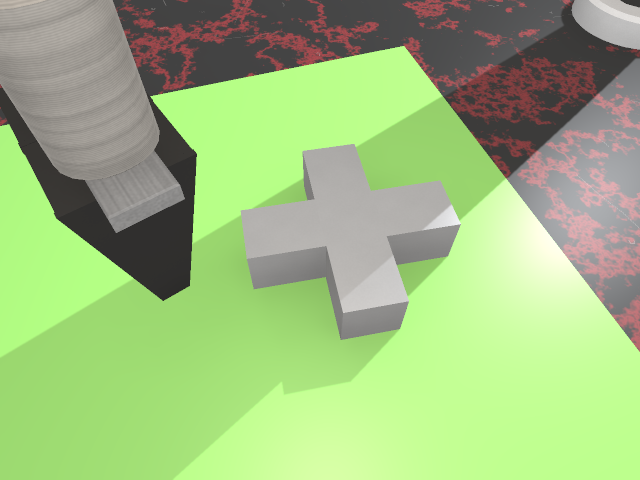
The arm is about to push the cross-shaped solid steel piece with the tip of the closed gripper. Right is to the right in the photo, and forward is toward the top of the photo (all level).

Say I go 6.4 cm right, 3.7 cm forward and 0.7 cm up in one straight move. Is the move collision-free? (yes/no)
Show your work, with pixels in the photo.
Path of the gripper's tip: (173, 287) to (316, 213)
Height above the table: 2.0 cm to 2.6 cm
After 2.8 cm, a finger hits the cross-shaped solid steel piece at (246, 252).
Answer: no
